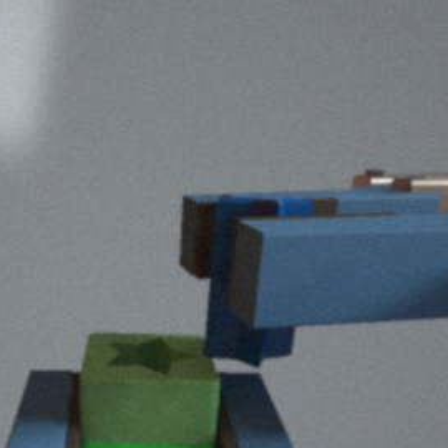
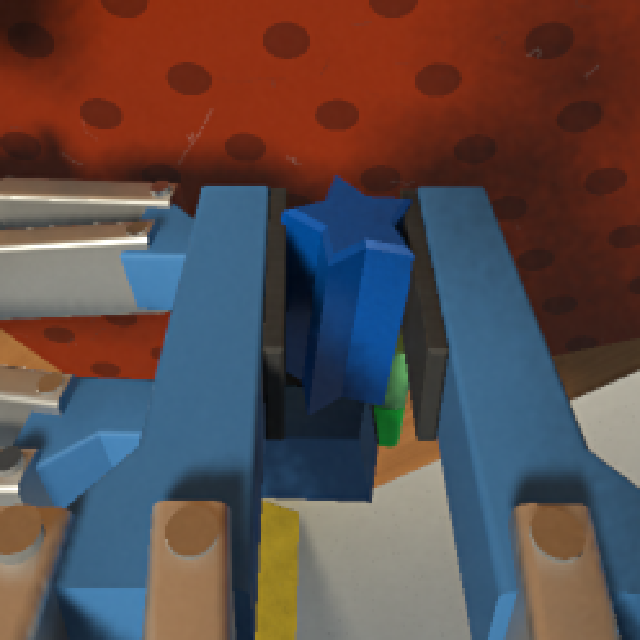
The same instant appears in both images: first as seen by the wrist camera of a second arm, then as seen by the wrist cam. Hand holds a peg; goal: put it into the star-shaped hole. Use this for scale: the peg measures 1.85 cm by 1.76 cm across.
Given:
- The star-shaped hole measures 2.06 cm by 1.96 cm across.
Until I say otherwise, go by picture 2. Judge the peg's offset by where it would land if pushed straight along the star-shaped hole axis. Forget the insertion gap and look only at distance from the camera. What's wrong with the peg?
Too close to the camera.
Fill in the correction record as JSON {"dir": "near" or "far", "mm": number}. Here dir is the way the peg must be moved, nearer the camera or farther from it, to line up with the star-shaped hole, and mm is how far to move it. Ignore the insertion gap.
{"dir": "far", "mm": 20}
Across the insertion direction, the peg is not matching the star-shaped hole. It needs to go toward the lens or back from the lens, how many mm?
Back from the lens, 20 mm.
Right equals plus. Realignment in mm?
1 mm
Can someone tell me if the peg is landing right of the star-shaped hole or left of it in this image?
It's landing left of it.
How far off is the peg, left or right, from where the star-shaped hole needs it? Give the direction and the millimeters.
1 mm left
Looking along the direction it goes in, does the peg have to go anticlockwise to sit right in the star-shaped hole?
Yes
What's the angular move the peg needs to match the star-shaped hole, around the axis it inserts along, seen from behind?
11 degrees counterclockwise
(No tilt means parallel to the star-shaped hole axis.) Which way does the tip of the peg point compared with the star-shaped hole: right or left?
Left
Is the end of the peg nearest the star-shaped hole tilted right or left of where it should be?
left
